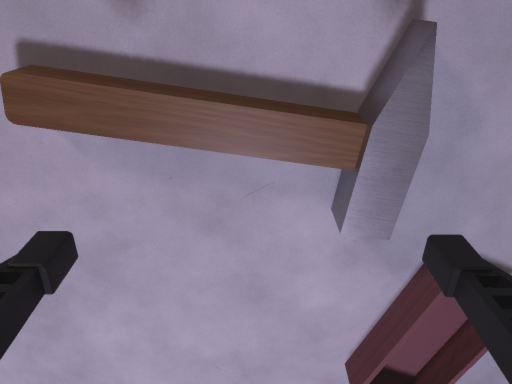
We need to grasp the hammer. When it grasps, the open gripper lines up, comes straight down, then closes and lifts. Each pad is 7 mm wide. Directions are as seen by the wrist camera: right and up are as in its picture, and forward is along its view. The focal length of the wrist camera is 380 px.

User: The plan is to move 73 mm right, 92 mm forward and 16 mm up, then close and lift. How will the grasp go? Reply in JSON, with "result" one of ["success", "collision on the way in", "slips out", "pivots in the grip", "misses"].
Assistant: {"result": "success"}

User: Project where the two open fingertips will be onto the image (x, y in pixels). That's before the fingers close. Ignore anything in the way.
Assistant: (295, 189) and (484, 191)

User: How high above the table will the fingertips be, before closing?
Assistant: 17 mm
